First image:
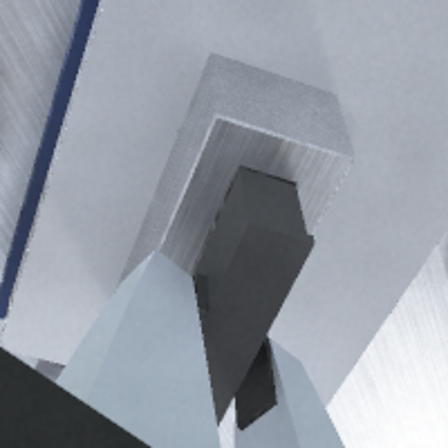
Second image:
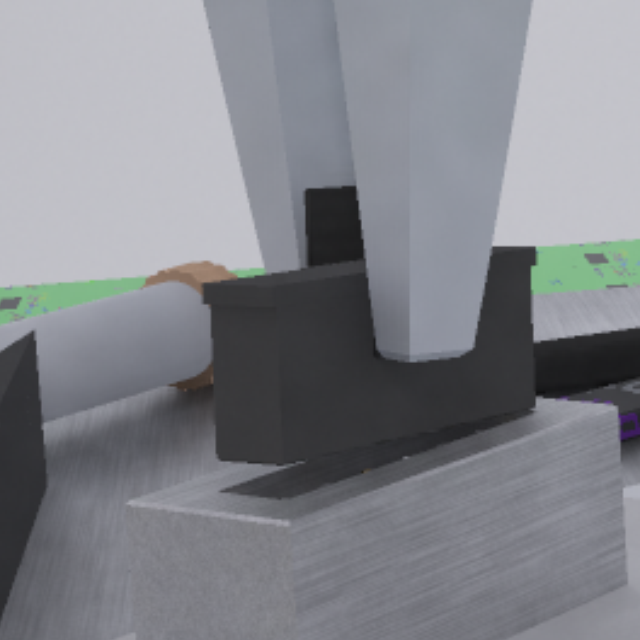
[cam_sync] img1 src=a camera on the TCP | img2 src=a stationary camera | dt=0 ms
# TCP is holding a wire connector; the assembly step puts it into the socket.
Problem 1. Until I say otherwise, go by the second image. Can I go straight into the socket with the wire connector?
Not yet. Tilt the wire connector's back end 4° towards the camera, pivoting on its leading end. Then slide it straight in.
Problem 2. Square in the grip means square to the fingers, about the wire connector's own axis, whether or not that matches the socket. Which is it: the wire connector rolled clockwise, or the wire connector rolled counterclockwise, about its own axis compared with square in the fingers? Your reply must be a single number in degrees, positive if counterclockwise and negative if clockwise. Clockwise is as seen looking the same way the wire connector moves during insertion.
23
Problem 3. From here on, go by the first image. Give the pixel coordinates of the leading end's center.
[217, 285]
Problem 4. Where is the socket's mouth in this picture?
[216, 279]
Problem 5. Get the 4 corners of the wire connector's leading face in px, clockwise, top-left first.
[240, 167], [296, 185], [198, 385], [150, 371]
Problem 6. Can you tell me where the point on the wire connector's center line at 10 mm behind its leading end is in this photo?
[220, 323]
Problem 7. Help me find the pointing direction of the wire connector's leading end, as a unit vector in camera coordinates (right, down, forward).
[0.04, -0.61, 0.79]
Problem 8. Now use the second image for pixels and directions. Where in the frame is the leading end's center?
[384, 433]
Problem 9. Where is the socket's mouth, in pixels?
[385, 449]
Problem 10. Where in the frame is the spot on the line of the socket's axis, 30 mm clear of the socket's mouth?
[365, 157]
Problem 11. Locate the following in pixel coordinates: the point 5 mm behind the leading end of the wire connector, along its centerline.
[382, 385]
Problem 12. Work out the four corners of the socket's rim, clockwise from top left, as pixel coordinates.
[216, 491], [472, 405], [538, 411], [285, 500]
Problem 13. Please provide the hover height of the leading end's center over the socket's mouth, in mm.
1.6
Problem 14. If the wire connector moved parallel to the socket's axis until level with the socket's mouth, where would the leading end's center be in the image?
[385, 449]
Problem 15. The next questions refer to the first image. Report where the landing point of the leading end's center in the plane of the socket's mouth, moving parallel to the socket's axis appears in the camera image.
[216, 279]
